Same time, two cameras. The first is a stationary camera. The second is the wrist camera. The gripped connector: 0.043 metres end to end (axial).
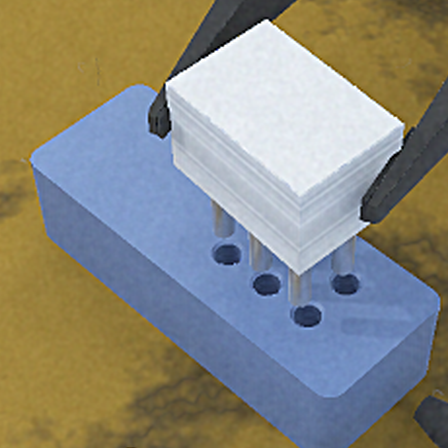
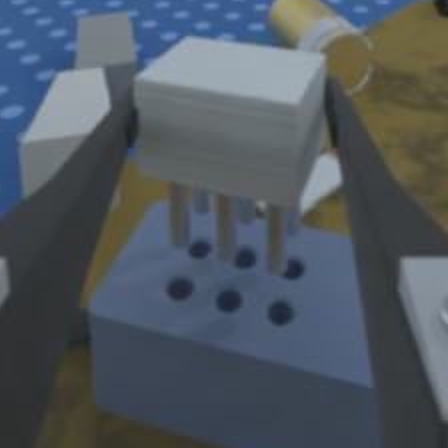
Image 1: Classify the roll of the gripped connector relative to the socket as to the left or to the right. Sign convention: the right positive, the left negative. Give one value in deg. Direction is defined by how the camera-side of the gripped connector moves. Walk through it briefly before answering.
Across its tip, its midline runs from [255, 267] to [309, 228]
Matched to the socket, that would run from [256, 268] to [307, 227]
So it's rolled about 4° to the left
Answer: -4

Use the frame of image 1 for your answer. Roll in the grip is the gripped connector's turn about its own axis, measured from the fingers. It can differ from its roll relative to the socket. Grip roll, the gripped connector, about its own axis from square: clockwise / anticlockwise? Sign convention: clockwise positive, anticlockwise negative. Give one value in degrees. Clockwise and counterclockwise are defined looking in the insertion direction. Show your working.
Across its tip, its midline runs from [255, 267] to [309, 228]
Square in the fingers, that would run from [264, 273] to [299, 222]
So it's rolled about 19° clockwise
Answer: 19

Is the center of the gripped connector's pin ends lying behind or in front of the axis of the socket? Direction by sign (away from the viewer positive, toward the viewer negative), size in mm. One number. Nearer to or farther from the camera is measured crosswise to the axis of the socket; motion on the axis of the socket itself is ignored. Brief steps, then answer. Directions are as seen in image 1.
Image 1: tip at [282, 247], socket at [286, 267]
Image 2: tip at [236, 235], socket at [237, 276]
Let g be the gap along the axis, d the offset away from image 1's camera, and s the offset to the right in image 1
s ≈ -1.0 mm
In image 1 it looks 4.1 mm out along the axis: 0.63 g + 0.78 d = 4.1
In image 2 it looks 8.3 mm out along the axis: 0.71 g - 0.64 d - 0.29 s = 8.3
Solving: g = 9.3 mm, d = -2.2 mm
Answer: -2.2

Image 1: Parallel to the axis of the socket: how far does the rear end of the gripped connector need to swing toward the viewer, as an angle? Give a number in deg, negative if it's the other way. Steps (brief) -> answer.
Tip at [282, 247]
30 mm back along its center line: [282, 151]
If it were straight, that would be at [284, 147]
The difference has a component of 4.4 px toward the viewer
At about 3.8 px/mm, that's 4.4 / 3.8 = 1.2 mm
Its rear end leans asin(1.2 / 30) = 2° that way, so its tip points away from the viewer
Answer: -2

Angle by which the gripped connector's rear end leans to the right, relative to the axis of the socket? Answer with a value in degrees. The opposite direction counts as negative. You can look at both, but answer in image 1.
-1
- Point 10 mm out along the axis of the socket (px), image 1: [287, 237]
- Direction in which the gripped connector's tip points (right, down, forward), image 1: [0.04, 0.55, 0.83]
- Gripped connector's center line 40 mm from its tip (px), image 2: [234, 78]
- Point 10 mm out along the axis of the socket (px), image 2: [236, 240]
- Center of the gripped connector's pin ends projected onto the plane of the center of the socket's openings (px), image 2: [237, 268]
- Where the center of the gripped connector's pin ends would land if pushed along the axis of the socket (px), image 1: [281, 274]

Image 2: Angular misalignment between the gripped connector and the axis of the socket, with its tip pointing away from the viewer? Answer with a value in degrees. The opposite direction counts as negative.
-2

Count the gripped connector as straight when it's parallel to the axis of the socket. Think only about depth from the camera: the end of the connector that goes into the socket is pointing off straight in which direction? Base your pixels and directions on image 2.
Toward the camera

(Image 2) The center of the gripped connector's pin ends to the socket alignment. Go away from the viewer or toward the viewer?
Toward
